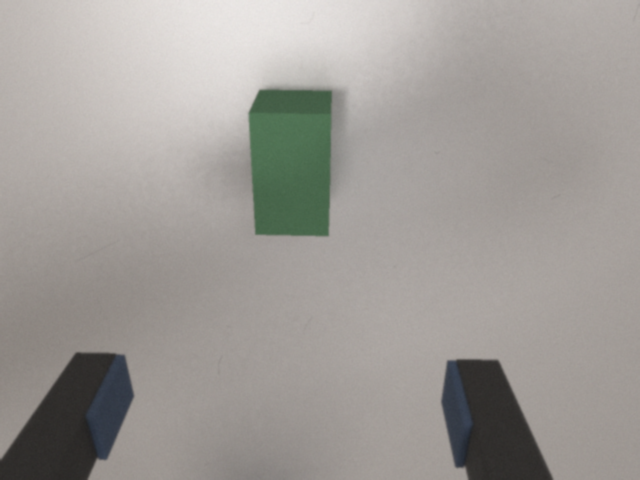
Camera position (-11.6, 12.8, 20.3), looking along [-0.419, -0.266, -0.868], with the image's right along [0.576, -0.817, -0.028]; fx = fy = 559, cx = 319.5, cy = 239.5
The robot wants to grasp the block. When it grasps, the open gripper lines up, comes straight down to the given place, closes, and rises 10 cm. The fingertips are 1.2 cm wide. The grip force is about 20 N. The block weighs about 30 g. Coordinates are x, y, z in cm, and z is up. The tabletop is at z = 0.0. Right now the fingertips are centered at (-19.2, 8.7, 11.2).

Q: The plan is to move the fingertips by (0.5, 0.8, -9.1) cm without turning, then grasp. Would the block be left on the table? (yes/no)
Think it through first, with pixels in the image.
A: Open fingertips: (199, 173) and (393, 175)
Their height above the table: 2.2 cm
Way in: clear.
The fingers overlap it by 0.7 cm from their tips.
Width at the pads: 2.5 cm
Once gripped, the pads press on it head-on.
Weight: about 30 g
Center of mass: (293, 162), 0.2 cm horizontally from the middle of where it's gripped
The pads can hold that.
Answer: no

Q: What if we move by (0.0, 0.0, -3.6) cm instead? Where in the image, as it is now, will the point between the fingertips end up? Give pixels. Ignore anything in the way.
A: (296, 282)

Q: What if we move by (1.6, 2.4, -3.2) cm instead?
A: (250, 202)

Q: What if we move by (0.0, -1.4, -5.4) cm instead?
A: (336, 272)

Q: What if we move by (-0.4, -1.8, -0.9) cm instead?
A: (339, 395)

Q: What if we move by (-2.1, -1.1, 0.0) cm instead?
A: (277, 451)

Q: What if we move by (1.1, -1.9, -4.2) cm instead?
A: (375, 277)

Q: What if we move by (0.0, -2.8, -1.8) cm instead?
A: (381, 375)

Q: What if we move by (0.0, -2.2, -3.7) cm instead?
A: (361, 320)
